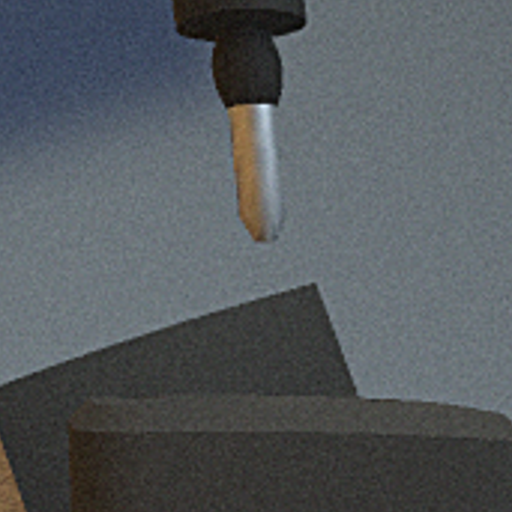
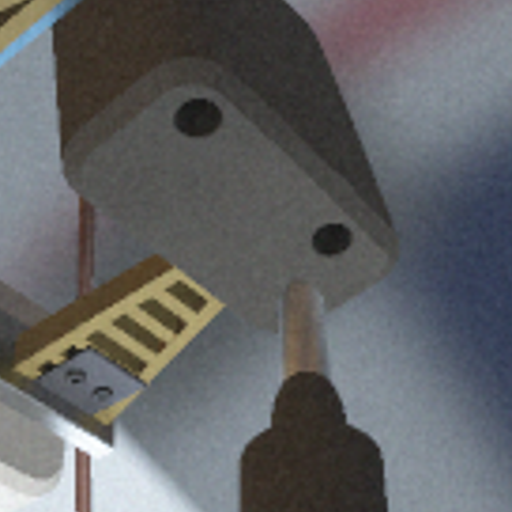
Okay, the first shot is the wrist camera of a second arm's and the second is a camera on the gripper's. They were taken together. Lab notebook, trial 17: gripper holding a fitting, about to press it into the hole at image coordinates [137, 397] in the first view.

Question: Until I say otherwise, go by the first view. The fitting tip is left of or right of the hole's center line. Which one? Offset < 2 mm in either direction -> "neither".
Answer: Right

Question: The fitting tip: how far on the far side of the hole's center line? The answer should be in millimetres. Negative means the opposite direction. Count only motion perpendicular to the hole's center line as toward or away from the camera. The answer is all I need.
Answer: +2.5

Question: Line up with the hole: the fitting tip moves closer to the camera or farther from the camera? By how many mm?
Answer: 2.5 mm closer

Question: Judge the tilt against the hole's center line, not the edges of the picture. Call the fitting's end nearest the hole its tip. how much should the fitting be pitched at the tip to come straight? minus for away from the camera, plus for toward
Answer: +6.2°

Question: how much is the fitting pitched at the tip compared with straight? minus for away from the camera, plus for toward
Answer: -6.2°

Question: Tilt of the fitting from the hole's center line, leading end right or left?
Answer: Right

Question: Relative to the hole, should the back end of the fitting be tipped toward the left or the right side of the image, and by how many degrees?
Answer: Toward the right side, 3.7 degrees
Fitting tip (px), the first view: [265, 242]
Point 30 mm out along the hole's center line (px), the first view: [129, 145]
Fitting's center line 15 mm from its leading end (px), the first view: [253, 119]
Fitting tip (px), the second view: [299, 285]
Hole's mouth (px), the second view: [198, 118]
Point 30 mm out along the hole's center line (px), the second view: [235, 283]
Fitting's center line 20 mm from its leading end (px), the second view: [308, 414]
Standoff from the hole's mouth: 18.5 mm
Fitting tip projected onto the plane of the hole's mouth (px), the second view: [272, 189]
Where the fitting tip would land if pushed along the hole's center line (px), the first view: [267, 397]
